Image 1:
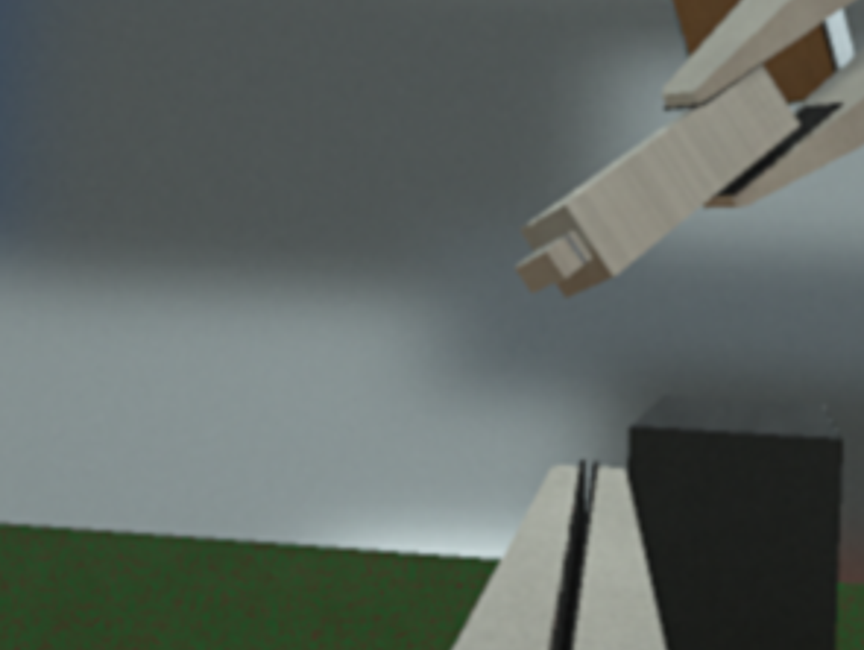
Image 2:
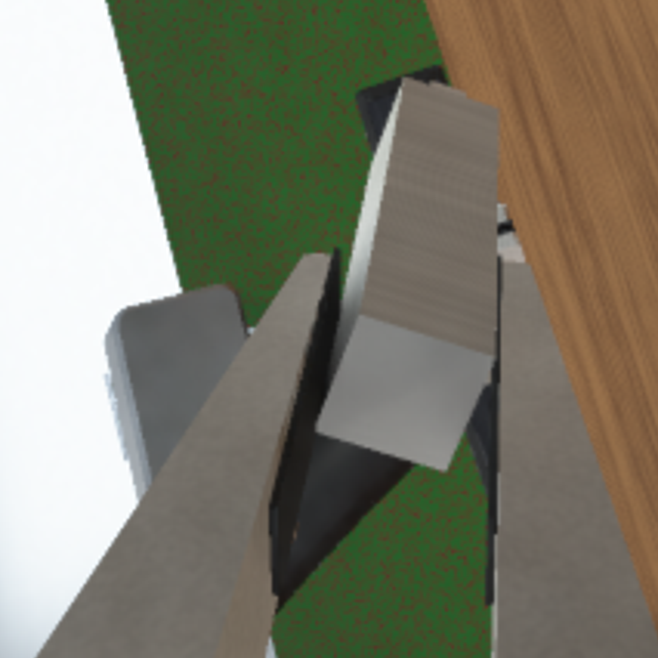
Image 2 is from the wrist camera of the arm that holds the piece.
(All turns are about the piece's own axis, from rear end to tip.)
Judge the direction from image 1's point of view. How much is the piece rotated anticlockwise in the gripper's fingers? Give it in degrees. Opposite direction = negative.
+18
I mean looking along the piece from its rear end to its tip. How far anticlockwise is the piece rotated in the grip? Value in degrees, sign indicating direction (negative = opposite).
-18
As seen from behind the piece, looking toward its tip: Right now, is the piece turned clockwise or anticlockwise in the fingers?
clockwise
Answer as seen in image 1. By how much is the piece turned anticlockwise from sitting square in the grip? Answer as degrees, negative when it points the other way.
+18
